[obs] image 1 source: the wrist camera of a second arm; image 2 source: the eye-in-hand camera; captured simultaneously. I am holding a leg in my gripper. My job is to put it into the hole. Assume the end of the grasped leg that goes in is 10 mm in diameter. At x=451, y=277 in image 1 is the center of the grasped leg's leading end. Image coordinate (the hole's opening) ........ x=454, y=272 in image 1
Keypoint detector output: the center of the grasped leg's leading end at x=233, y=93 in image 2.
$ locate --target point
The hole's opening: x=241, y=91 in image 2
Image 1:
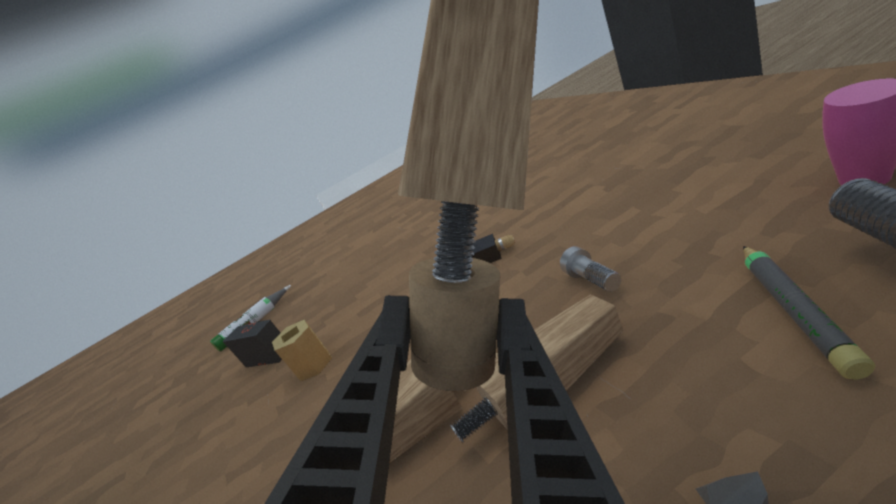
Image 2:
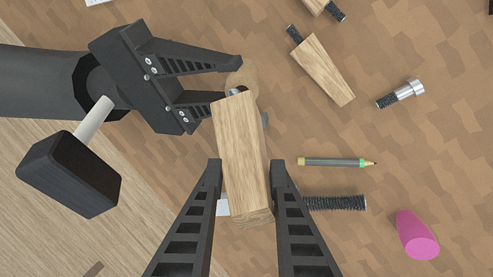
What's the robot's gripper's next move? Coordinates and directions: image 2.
Swing the leg's tail end 9.1° left and 2.3° to the near side, pivoting on its tip. Move the leg 5.5 mm right and 1.5 mm to the near side. Then slide it straight in.
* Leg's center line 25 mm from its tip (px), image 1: x=463, y=177
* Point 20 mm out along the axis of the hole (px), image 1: x=455, y=198
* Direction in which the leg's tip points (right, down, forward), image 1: [-0.11, 0.97, 0.22]
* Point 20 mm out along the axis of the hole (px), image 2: x=240, y=108
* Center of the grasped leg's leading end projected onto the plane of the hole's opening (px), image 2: x=233, y=92
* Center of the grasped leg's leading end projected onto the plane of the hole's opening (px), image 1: x=451, y=280
